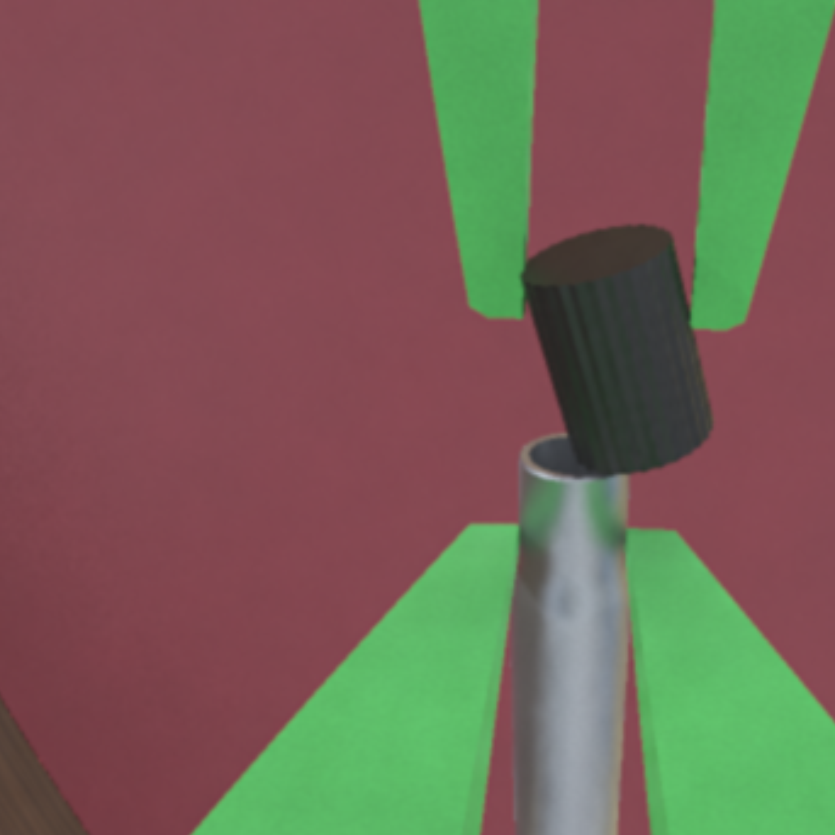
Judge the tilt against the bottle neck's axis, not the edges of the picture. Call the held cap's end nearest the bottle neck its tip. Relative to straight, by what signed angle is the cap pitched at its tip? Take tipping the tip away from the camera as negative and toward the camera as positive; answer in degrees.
-6°

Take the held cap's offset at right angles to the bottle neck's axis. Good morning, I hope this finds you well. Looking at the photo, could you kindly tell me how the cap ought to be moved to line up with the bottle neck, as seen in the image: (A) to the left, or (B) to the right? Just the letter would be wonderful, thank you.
A

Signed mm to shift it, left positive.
10.7 mm

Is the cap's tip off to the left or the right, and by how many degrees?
The right, 16°

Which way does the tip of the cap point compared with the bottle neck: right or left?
Right
